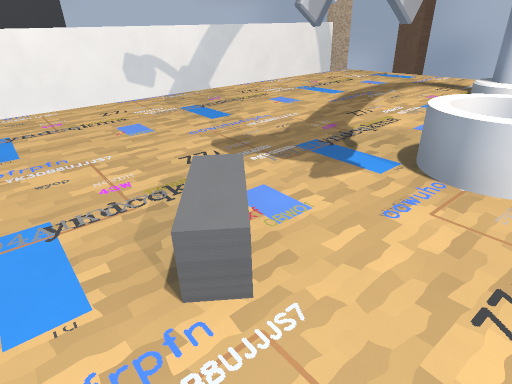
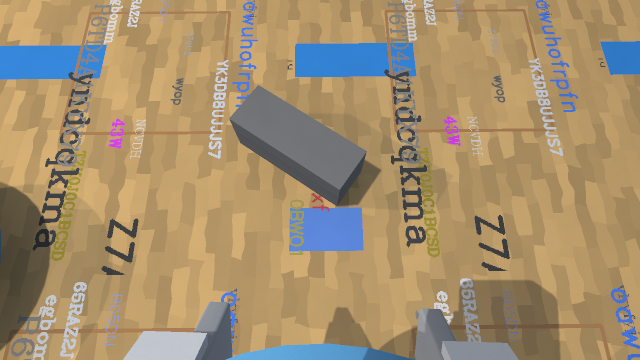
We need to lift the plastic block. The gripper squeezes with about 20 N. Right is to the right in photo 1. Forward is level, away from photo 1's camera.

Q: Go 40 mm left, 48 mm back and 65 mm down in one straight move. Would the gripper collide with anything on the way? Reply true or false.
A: false
